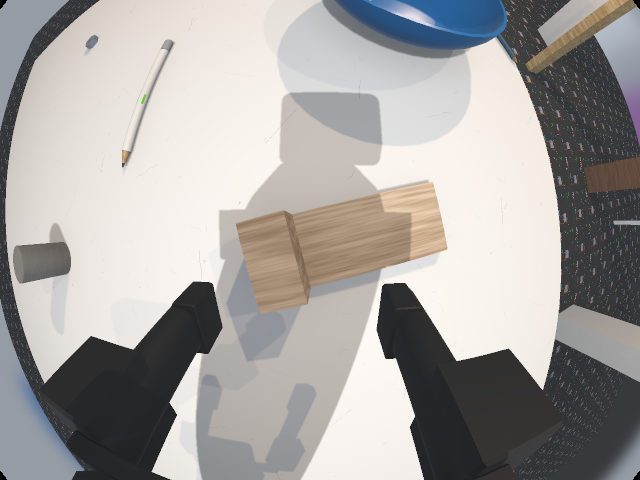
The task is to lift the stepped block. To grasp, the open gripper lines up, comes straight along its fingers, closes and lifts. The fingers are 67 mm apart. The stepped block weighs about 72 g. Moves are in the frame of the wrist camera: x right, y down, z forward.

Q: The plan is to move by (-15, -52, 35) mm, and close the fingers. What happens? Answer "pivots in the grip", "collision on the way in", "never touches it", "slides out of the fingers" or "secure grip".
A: slides out of the fingers

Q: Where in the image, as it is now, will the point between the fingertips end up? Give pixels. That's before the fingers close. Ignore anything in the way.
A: (275, 196)
